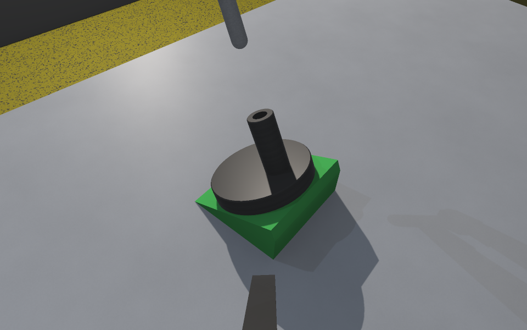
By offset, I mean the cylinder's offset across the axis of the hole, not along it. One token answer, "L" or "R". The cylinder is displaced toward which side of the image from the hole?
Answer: R
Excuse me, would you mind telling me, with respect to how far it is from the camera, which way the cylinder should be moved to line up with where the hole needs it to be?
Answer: Farther from the camera
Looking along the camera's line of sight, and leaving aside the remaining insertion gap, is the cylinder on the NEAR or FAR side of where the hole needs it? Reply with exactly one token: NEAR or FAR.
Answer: NEAR
